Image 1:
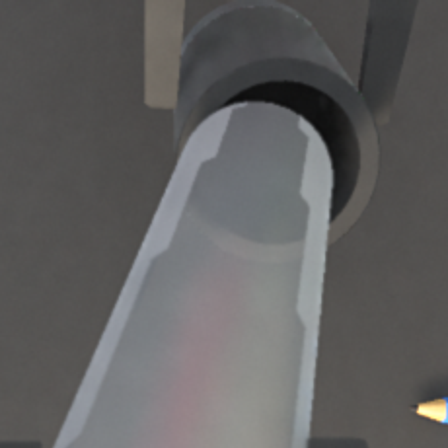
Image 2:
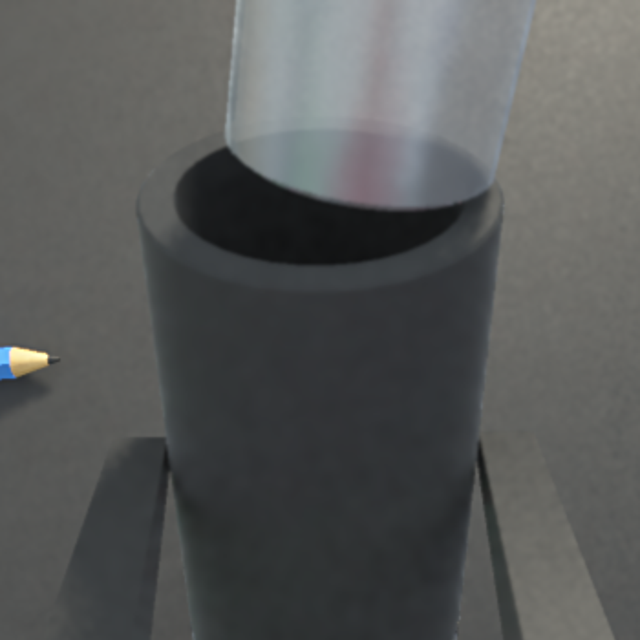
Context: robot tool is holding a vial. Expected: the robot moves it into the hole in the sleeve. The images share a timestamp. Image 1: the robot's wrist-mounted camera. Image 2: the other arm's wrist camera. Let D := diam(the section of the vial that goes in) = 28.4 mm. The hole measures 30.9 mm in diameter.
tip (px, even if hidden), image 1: (255, 177)
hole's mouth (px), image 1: (278, 165)
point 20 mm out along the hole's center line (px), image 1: (287, 196)
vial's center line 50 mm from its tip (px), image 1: (226, 289)
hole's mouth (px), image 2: (319, 190)
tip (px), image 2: (359, 158)
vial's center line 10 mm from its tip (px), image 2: (375, 62)
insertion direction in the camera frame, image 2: [0.01, 0.77, 0.64]
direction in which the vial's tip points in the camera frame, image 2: [-0.13, 0.81, 0.57]
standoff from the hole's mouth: 2.7 mm
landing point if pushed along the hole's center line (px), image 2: (359, 181)
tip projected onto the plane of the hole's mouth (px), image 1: (254, 173)
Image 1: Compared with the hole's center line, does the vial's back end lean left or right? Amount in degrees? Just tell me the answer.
left, 9°
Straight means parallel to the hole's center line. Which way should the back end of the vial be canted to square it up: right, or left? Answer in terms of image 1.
It should be canted right.
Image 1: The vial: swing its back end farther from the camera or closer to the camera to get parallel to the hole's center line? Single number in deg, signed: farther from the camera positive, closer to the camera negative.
-1
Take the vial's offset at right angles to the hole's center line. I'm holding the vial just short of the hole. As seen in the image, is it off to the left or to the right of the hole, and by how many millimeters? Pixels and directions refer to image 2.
To the right, 4.2 mm
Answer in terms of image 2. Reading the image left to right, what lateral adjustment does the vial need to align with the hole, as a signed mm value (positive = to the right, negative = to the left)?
-4.2 mm
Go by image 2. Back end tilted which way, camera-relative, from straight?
Away from the camera.
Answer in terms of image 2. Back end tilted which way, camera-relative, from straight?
Away from the camera.
